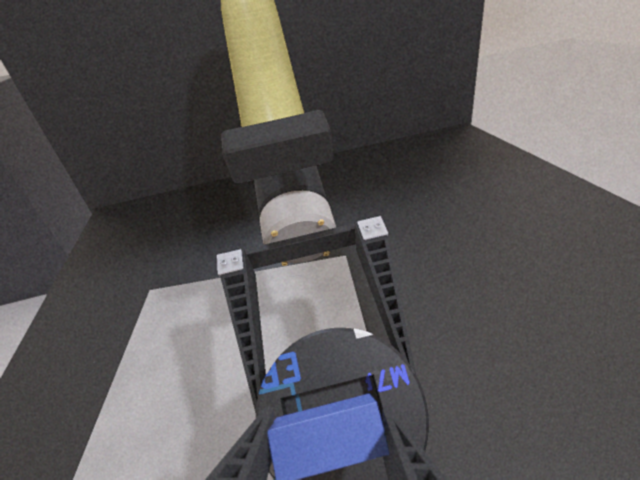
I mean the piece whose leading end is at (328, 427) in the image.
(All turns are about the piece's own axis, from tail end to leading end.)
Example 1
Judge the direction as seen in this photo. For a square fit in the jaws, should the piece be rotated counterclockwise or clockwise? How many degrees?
Clockwise, 15 deg
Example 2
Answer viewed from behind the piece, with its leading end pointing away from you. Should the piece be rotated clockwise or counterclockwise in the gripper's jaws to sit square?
Clockwise
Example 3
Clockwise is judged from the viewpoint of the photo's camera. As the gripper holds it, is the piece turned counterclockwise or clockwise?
Counterclockwise
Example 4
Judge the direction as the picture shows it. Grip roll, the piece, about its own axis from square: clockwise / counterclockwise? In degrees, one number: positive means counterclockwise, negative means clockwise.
+15
